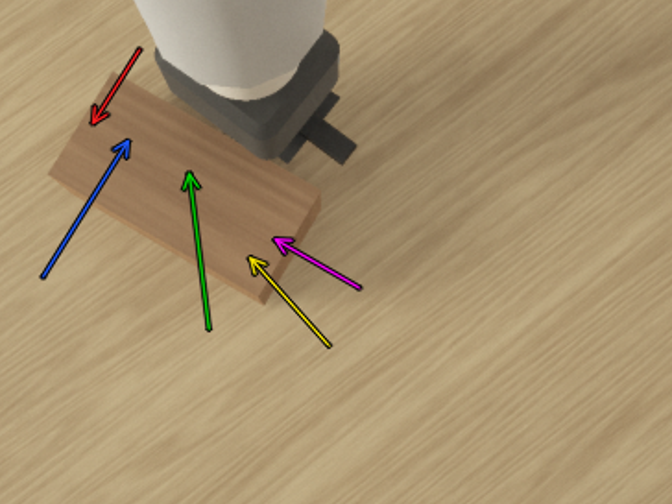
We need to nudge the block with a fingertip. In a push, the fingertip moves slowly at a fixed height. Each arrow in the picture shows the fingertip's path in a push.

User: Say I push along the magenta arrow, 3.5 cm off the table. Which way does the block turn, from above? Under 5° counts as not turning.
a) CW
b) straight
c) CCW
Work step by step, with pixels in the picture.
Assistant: The push goes from (359, 287) to (275, 239).
In the picture, it goes mostly left.
The center of mass is at (191, 192). Projected to the push's height, it's at (187, 187).
The push's line passes through the center of mass.
Pushing left, through the center of mass, slides it with almost no turn.
Answer: b
